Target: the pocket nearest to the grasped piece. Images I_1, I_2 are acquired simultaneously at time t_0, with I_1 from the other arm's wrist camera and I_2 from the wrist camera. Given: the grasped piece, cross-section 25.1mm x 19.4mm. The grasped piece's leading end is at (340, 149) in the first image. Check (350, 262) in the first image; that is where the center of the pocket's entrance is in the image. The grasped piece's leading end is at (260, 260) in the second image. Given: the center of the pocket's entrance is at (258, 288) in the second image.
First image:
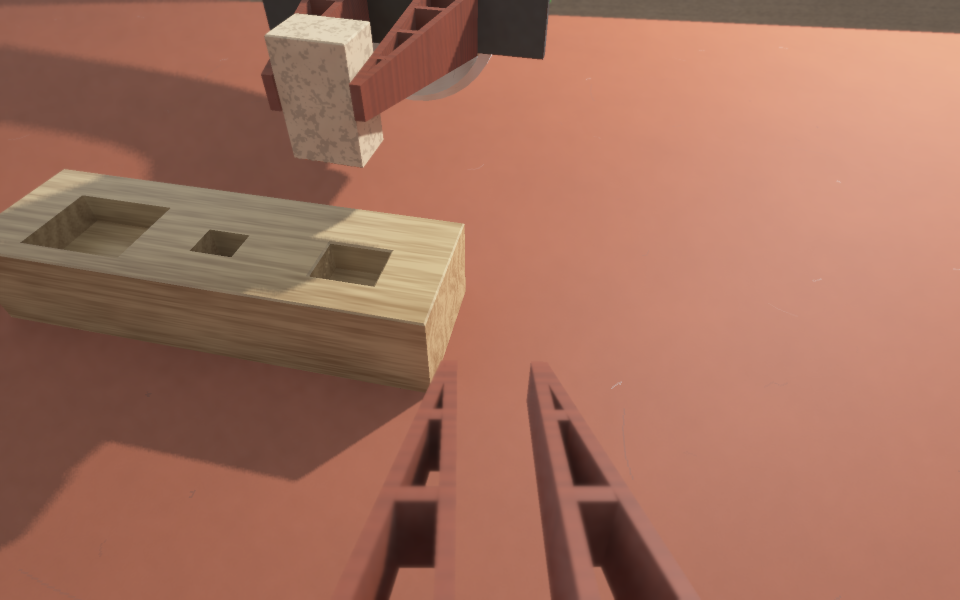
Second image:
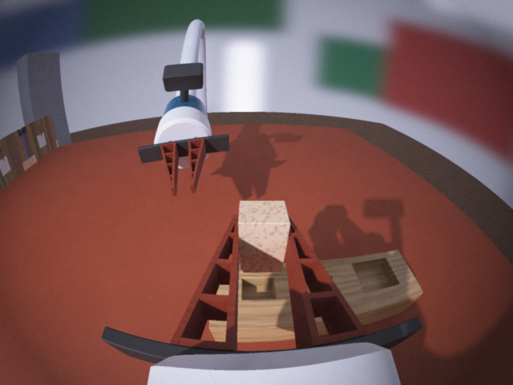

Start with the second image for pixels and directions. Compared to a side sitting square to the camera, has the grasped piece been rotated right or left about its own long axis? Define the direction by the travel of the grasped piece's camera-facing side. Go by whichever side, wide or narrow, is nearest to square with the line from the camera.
right
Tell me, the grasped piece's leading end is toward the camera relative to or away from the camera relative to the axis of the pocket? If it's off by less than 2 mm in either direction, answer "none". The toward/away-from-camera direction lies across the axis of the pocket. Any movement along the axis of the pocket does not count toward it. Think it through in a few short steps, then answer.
The second image: leading end at (260, 260), pocket at (258, 288)
The first image: leading end at (340, 149), pocket at (350, 262)
Let g be the gap along the axis, d the offset away from the second image's camera, and s the offset to the right in the second image
s ≈ -0.3 mm
In the second image it looks 17.9 mm out along the axis: 0.5 g + 0.86 d = 17.9
In the first image it looks 39.8 mm out along the axis: 0.77 g - 0.51 d + 0.38 s = 39.8
Solving: g = 47.4 mm, d = -6.7 mm
Answer: toward
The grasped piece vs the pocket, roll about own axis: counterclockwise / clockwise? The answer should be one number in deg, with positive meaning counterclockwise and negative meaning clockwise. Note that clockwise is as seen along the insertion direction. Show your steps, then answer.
Across its leading end, its midline runs from (241, 260) to (279, 260)
Matched to the pocket, that would run from (241, 261) to (279, 260)
So it's rolled about 1° clockwise
Answer: -1
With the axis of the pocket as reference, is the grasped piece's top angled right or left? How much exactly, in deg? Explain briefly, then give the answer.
Leading end at (260, 260)
30 mm back along its center line: (262, 226)
If it were straight, that would be at (263, 226)
The difference has a component of 0.9 px left
At about 1.84 px/mm, that's 0.9 / 1.84 = 0.5 mm
Its top leans asin(0.5 / 30) = 1° that way, so its leading end points right
Answer: 1° left
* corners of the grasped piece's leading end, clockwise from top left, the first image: (319, 132), (381, 141), (362, 168), (296, 157)
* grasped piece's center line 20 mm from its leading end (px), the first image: (330, 94)
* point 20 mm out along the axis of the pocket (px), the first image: (342, 222)
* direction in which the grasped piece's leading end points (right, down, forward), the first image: [-0.02, 0.70, 0.71]
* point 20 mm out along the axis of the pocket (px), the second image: (259, 275)
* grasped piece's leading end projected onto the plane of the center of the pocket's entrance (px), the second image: (257, 295)
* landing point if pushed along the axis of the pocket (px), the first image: (359, 252)
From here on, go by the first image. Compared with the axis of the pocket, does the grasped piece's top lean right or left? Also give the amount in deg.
0°
